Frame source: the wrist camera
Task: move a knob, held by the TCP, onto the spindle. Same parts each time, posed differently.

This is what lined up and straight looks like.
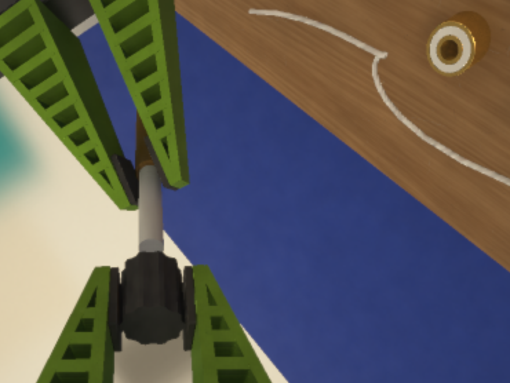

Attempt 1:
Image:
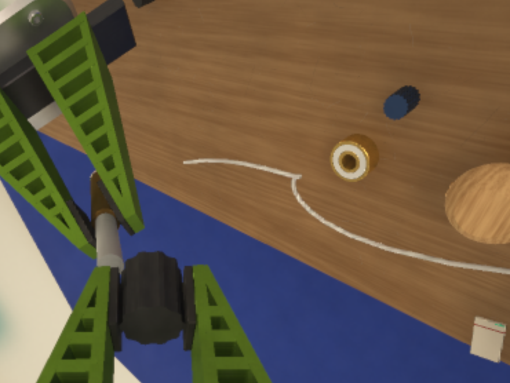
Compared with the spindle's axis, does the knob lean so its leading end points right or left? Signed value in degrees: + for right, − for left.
+10
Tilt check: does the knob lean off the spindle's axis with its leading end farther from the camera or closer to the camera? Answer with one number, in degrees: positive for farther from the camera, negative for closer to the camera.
-19
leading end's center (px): (151, 272)

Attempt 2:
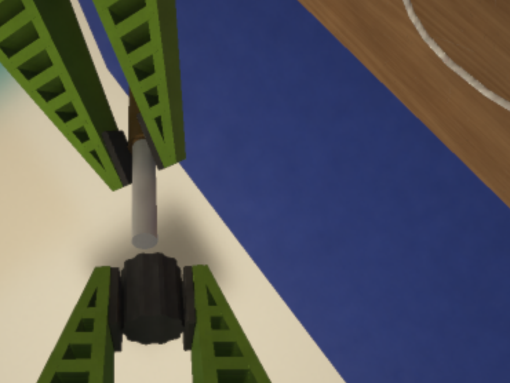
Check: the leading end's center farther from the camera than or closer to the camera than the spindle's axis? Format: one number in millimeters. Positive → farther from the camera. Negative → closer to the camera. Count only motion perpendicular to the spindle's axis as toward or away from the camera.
+0.1
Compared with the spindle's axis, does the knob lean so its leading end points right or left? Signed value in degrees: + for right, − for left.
-1
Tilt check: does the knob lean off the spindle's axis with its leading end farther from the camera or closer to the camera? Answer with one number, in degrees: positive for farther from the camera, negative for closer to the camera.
+3
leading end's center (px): (150, 270)
